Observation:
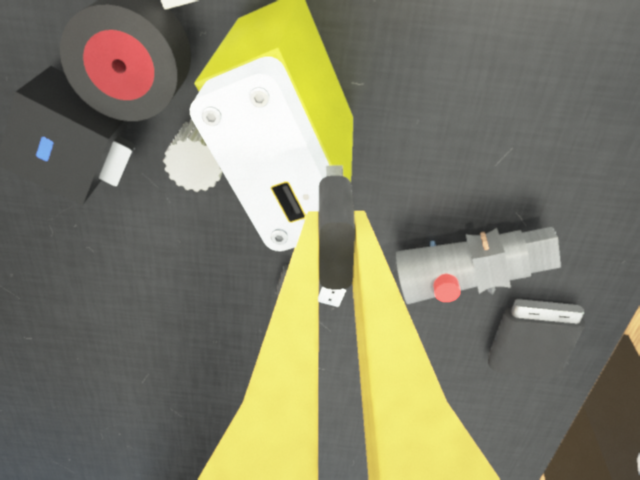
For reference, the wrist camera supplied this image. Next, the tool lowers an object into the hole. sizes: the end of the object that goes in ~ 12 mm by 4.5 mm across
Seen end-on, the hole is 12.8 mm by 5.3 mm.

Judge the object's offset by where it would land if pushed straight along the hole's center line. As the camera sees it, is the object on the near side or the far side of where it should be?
the near side
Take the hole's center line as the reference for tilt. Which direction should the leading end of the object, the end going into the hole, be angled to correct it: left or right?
right
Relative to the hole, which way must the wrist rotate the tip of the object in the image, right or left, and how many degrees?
Right, 3 degrees
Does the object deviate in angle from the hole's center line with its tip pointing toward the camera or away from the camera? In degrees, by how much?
away, 4°
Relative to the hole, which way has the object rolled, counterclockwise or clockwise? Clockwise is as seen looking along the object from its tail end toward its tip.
clockwise
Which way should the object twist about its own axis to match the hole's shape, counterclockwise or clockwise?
counterclockwise
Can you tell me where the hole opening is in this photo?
(288, 202)
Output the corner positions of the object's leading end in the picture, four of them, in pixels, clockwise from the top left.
(325, 164), (342, 164), (341, 205), (324, 205)
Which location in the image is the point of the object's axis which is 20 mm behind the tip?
(335, 225)
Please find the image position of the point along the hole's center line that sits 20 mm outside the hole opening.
(280, 243)
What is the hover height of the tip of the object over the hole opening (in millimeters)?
7.8 mm
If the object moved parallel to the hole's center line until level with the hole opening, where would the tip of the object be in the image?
(334, 171)
